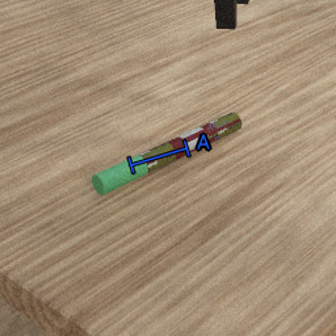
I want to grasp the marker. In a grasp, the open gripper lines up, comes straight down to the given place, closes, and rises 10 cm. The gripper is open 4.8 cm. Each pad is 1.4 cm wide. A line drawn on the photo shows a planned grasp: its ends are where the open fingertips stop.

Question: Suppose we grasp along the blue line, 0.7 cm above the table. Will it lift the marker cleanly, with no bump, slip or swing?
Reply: No
